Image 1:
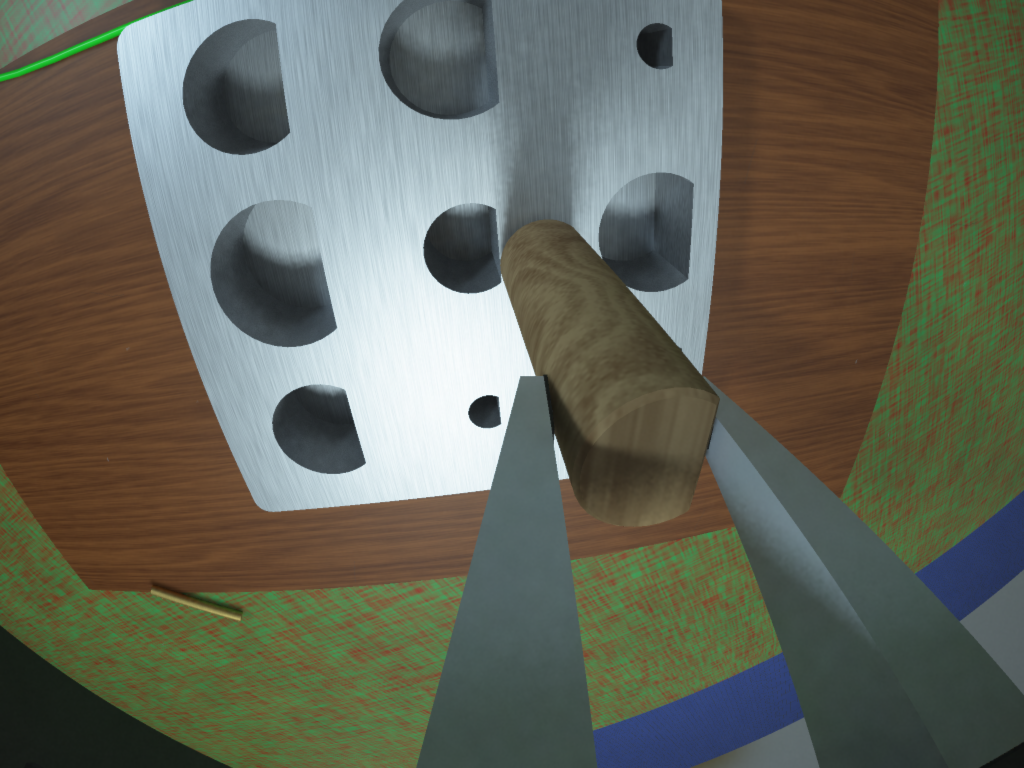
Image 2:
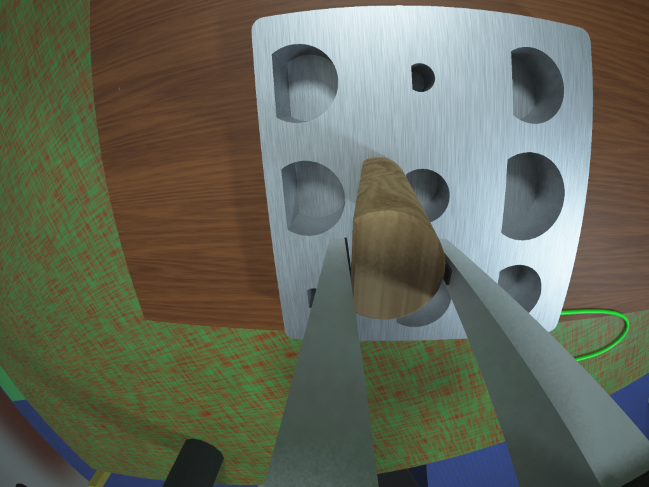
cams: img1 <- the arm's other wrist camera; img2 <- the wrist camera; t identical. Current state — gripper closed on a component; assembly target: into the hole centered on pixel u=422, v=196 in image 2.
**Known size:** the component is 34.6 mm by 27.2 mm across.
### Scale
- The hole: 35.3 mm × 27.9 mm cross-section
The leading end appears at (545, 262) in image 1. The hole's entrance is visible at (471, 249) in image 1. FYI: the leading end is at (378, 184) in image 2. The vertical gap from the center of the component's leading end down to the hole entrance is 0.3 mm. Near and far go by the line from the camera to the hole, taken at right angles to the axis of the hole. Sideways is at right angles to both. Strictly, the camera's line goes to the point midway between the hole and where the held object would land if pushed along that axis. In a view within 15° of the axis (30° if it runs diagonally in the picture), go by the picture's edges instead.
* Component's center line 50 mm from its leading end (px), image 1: (577, 317)
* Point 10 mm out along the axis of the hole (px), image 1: (472, 257)
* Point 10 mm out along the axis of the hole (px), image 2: (424, 200)
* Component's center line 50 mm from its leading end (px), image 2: (380, 206)
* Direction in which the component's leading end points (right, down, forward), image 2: [0.13, -0.37, 0.92]
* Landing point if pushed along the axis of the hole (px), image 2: (378, 184)
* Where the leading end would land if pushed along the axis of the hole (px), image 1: (545, 262)
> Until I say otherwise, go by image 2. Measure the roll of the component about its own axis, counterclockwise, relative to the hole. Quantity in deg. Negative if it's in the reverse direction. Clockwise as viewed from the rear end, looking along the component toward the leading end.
-4
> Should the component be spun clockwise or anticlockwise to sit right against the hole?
anticlockwise
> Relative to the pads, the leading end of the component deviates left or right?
Right
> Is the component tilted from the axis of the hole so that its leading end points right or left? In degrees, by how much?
0 deg
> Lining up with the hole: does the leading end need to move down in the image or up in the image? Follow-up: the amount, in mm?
Down, 6 mm
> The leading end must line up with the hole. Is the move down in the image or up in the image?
Down
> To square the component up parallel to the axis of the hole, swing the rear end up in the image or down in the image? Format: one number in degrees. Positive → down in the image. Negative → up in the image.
0
